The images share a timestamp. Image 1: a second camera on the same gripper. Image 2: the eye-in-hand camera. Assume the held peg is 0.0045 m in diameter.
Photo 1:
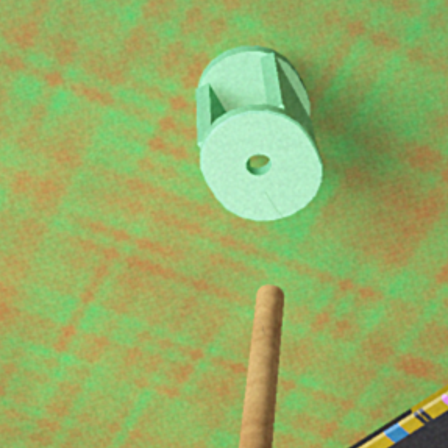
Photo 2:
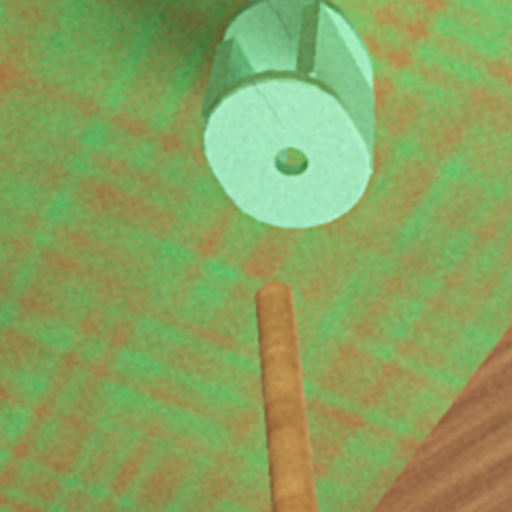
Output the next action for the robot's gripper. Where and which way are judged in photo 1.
Swing the held peg's back end 7.9° right, pivoting on its leading end. Shift the held peg 0.5 mm right and 3.4 mm towards the camera. Then slide it straight in.
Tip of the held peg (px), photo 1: [270, 295]
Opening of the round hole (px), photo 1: [258, 164]
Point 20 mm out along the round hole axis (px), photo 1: [266, 228]
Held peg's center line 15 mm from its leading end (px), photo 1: [264, 359]
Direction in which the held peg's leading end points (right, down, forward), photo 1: [0.09, -0.49, 0.87]
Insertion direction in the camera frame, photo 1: [-0.05, -0.50, 0.87]
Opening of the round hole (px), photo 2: [291, 162]
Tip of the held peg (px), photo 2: [274, 296]
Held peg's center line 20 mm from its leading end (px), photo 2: [286, 418]
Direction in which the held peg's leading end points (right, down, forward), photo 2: [-0.09, -0.50, 0.86]
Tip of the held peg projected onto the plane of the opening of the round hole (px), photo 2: [292, 141]
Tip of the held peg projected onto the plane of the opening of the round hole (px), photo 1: [257, 180]
